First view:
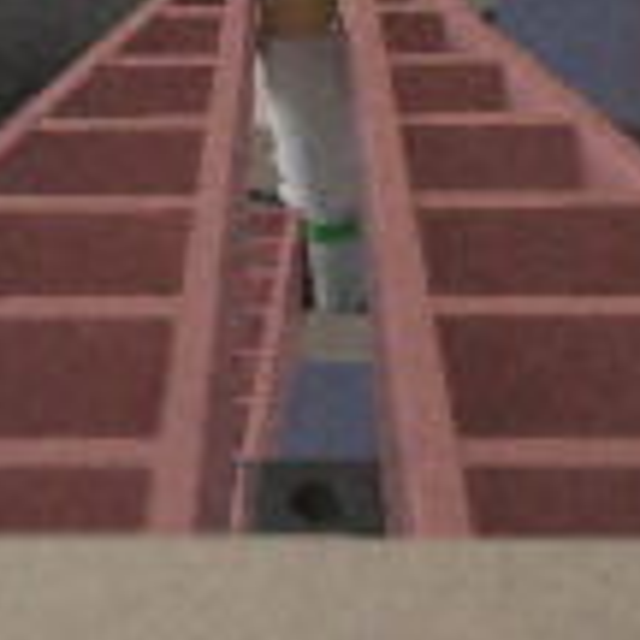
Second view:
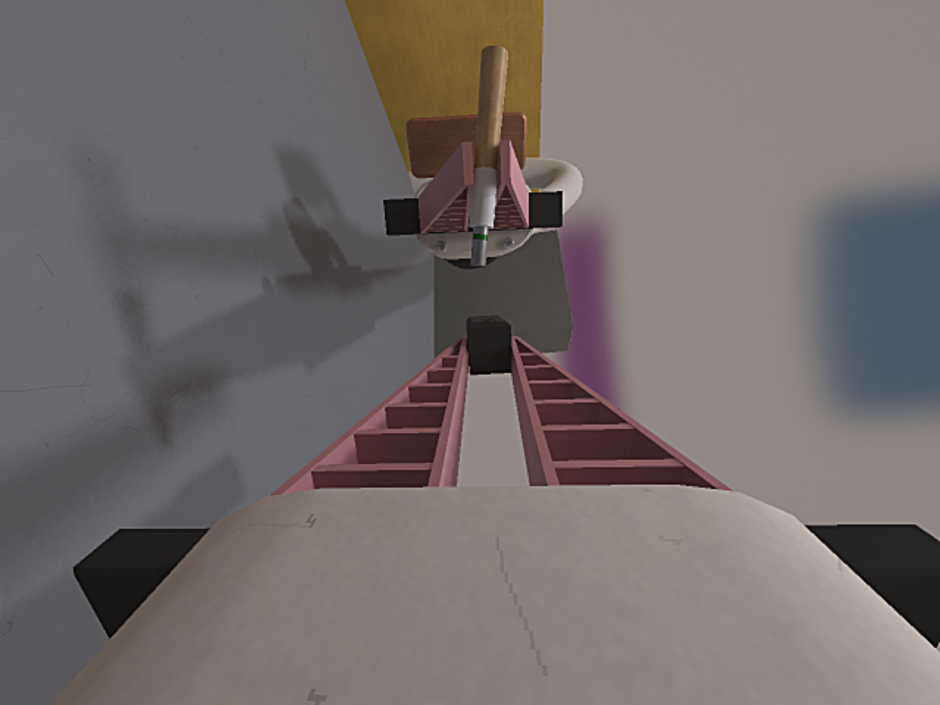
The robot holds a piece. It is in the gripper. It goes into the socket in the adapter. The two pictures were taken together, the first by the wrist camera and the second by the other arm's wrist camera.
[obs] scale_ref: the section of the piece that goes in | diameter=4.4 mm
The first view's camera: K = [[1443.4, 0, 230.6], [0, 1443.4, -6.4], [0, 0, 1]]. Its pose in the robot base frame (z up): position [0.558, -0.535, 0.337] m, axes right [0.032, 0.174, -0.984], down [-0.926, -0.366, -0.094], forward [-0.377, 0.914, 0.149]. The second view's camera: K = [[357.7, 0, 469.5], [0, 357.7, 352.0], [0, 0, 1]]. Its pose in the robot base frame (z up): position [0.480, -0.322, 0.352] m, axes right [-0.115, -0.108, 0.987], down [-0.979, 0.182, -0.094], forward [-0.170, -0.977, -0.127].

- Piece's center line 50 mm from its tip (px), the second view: (493, 74)

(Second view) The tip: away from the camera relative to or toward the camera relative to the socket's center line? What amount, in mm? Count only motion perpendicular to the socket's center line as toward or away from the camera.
Toward, 6 mm

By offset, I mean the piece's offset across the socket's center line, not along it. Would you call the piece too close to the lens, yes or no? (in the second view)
Yes
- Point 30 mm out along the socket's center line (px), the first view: (315, 196)
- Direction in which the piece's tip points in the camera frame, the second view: [-0.08, 0.98, 0.18]
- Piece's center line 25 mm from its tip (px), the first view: (301, 33)
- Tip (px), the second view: (478, 265)
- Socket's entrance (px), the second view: (486, 319)
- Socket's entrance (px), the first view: (318, 501)
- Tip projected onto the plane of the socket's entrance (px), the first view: (343, 457)
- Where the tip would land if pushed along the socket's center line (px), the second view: (480, 321)
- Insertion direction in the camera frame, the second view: [0.05, 0.98, 0.18]
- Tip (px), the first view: (342, 299)

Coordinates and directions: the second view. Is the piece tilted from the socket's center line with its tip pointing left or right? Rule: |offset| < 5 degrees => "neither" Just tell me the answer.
Left

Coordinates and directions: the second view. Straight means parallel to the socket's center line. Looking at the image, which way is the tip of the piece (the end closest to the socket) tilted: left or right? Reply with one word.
left

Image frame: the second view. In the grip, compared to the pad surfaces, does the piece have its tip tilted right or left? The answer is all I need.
Left

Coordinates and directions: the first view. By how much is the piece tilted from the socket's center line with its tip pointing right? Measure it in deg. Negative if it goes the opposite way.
+7

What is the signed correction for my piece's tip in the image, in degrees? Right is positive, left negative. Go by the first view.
-7°
